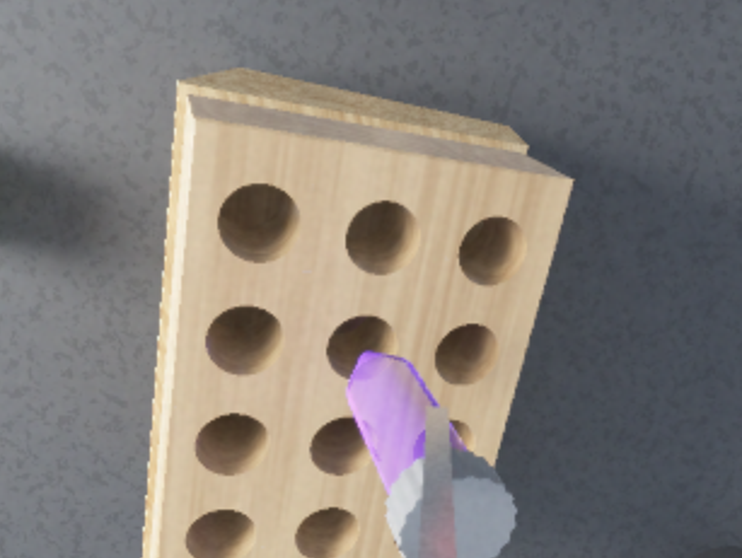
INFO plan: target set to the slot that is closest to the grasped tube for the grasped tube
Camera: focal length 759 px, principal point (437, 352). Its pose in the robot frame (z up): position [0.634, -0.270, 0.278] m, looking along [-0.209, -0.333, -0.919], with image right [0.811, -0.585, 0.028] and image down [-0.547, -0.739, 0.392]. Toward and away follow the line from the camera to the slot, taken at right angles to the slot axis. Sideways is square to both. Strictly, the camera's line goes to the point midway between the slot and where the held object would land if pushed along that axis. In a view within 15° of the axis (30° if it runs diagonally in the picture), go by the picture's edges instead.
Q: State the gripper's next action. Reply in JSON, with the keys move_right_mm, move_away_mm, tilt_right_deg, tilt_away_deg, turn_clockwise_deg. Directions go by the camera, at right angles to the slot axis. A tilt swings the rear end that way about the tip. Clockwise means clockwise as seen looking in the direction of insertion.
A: {"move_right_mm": 0.0, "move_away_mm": -0.1, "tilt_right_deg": 0, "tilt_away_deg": 0, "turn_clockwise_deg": 0}

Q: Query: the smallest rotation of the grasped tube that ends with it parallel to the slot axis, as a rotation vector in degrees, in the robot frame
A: [0, 0, 0]

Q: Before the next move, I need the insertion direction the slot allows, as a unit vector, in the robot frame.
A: [-0.19, 0.22, -0.96]

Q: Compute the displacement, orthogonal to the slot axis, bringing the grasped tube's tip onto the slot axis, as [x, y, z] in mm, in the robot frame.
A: [0.1, 0.1, 0.0]

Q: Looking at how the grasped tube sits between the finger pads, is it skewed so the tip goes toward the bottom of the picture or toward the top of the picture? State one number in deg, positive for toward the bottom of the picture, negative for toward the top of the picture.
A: 0

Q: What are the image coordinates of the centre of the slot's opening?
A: (362, 348)

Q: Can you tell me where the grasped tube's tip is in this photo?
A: (368, 359)

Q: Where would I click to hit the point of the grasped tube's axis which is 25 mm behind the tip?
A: (392, 404)

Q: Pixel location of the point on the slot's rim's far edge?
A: (377, 376)

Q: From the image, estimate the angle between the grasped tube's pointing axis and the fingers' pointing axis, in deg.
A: 18

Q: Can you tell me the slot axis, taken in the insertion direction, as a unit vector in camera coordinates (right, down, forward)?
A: [-0.31, -0.43, 0.85]

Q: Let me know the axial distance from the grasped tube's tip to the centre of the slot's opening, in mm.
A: 6.6

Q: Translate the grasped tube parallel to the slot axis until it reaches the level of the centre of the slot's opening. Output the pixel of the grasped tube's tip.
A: (362, 349)

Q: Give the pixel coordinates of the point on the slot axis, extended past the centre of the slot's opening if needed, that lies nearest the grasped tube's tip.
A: (368, 358)
